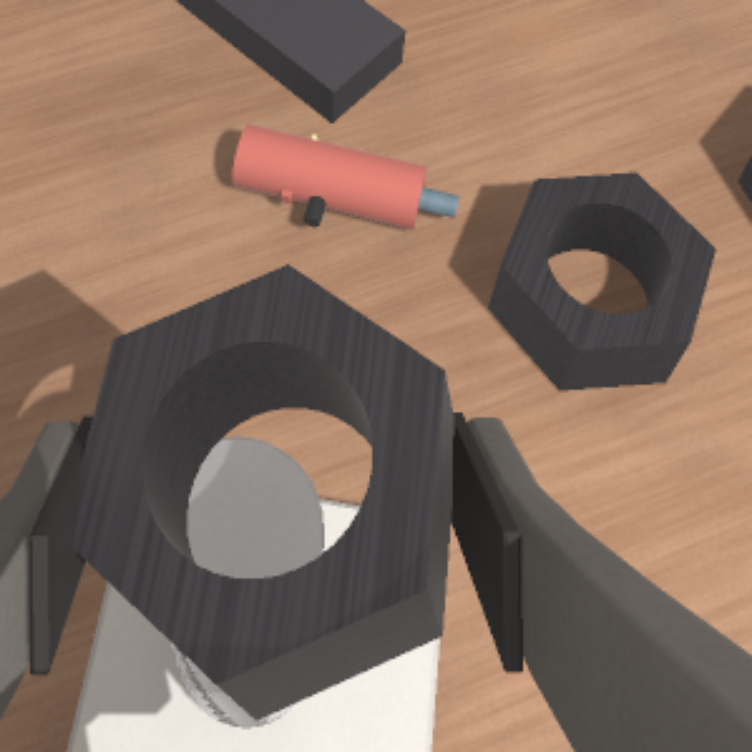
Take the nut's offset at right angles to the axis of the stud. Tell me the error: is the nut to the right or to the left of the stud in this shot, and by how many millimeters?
To the right, 5.7 millimeters
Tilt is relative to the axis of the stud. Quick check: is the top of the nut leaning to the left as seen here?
Yes.
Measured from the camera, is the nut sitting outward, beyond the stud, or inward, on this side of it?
Inward
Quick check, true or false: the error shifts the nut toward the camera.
True
